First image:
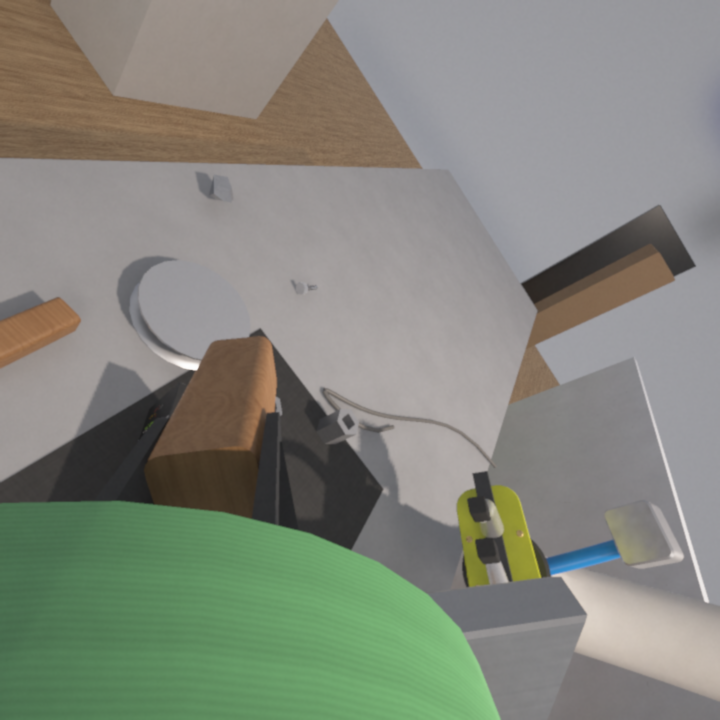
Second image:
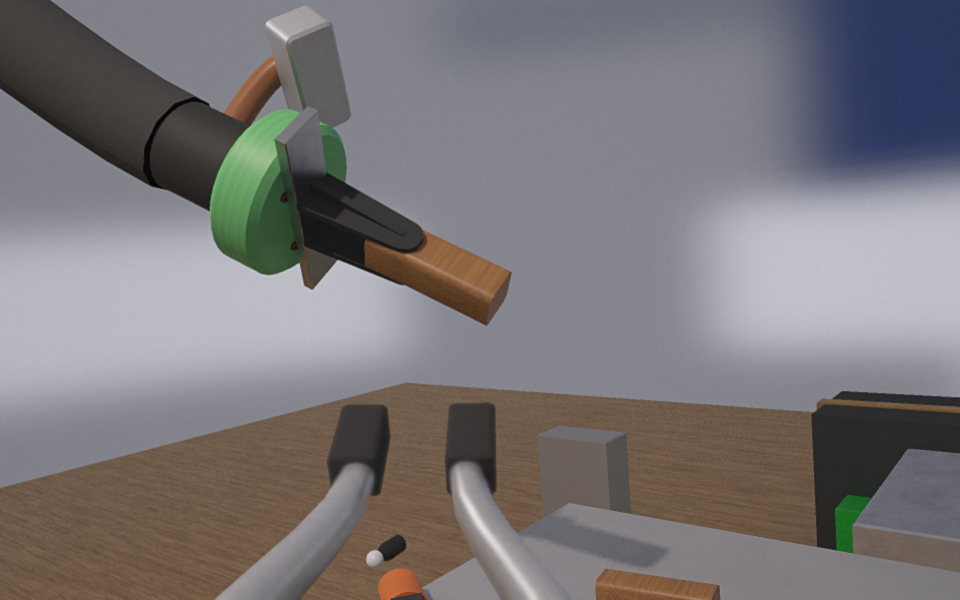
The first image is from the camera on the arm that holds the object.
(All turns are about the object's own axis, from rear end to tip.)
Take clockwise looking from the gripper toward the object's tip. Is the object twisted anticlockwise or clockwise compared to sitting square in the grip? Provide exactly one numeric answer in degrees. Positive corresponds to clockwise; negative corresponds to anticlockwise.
-5
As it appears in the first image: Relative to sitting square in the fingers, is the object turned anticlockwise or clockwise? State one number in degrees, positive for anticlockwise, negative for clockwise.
+5
